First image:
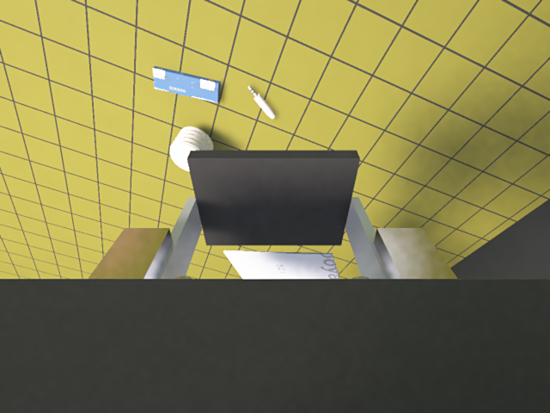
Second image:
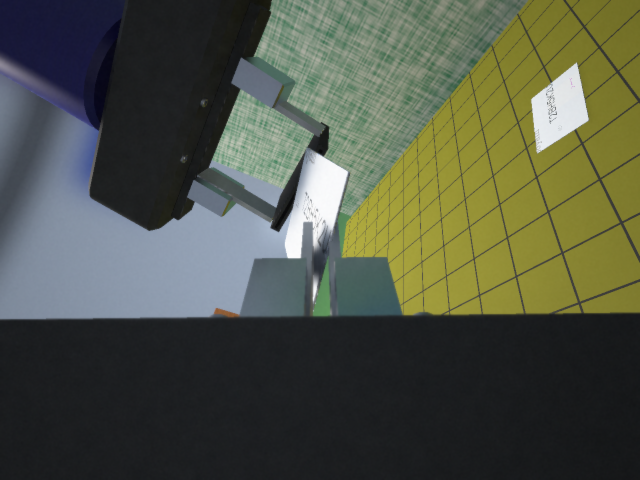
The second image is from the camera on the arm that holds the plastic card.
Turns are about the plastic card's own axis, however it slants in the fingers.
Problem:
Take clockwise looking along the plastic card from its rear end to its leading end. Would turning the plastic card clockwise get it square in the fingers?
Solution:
no
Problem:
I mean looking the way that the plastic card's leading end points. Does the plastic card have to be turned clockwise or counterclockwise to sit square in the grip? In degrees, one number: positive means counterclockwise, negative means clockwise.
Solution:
15
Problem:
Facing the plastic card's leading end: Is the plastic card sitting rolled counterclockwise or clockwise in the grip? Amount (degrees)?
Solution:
counterclockwise, 15°
